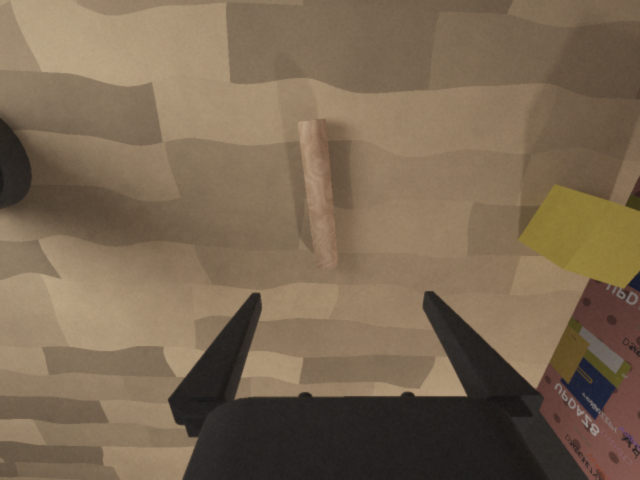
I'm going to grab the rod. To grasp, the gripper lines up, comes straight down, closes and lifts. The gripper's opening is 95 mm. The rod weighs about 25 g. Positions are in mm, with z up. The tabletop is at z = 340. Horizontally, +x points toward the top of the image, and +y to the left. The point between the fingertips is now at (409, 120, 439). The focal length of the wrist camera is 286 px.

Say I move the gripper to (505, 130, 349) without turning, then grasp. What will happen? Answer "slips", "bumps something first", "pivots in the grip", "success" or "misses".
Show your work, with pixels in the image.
Open fingertips: (260, 120) and (389, 118)
Their height above the table: 9 mm
Way in: clear.
The fingers overlap it by 12 mm from their tips.
Width at the pads: 20 mm
Once gripped, the pads press on it head-on.
Weight: about 25 g
Center of mass: (319, 199), 59 mm horizontally from the middle of where it's gripped
The pads can hold that.
Answer: success

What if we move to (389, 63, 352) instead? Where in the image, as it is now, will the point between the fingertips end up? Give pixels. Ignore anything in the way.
(398, 260)

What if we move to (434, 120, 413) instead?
(340, 243)
